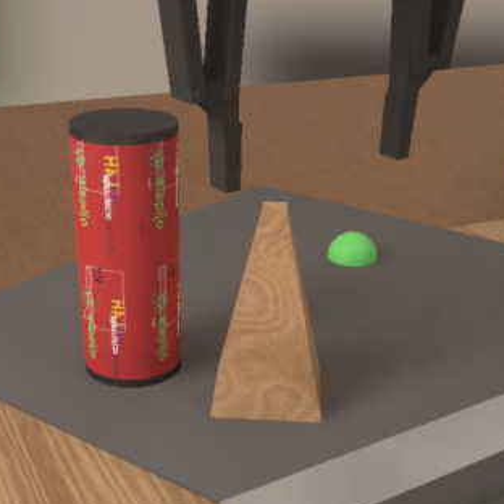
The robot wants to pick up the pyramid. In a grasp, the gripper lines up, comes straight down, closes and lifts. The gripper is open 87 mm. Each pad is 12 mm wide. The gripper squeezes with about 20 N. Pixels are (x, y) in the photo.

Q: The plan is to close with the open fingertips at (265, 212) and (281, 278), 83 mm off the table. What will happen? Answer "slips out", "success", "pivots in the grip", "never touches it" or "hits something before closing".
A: success
